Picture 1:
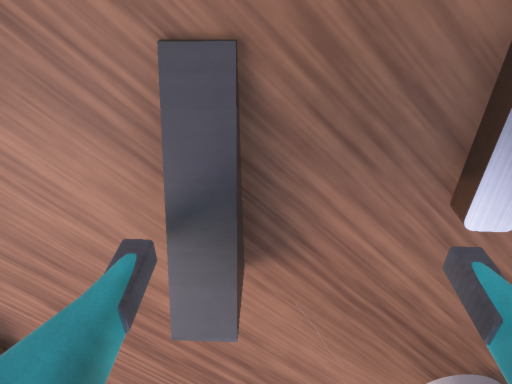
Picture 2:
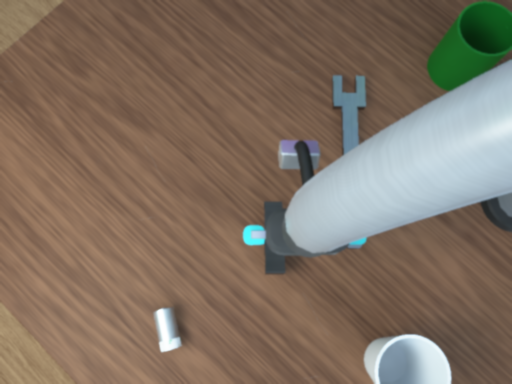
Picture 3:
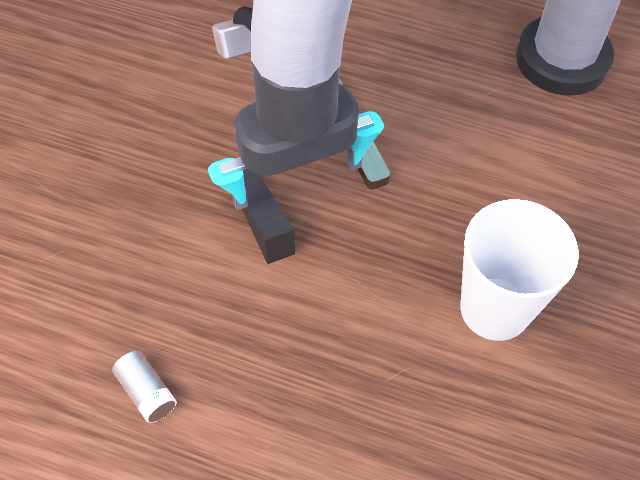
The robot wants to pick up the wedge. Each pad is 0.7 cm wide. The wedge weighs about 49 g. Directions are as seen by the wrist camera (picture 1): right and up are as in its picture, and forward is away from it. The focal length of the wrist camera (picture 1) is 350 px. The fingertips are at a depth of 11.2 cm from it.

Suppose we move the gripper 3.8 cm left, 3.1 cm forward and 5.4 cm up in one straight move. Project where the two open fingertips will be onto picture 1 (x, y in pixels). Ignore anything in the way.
[85, 107] and [308, 109]

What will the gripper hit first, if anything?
The table
